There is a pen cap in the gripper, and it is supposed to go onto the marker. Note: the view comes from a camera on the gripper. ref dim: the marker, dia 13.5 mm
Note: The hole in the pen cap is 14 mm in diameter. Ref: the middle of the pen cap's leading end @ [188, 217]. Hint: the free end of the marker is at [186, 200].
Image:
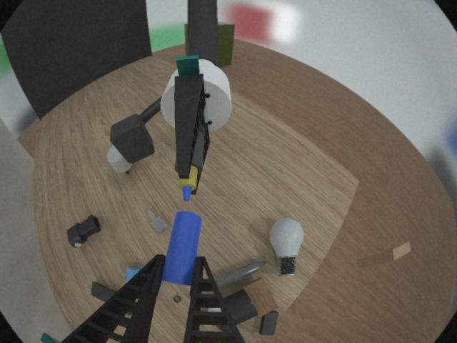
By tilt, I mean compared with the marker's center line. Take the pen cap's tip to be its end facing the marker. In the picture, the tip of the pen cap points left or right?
right

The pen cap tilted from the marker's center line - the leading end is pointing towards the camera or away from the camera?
away

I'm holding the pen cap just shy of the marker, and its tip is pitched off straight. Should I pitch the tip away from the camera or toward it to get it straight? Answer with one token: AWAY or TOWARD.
TOWARD
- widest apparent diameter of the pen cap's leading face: 27 px
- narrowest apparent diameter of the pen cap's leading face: 11 px
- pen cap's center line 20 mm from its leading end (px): [183, 247]
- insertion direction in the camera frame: [-0.05, -0.87, 0.50]
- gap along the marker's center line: 11.9 mm
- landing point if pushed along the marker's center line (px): [189, 200]
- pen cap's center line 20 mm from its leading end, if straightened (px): [188, 248]
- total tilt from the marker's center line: 14°
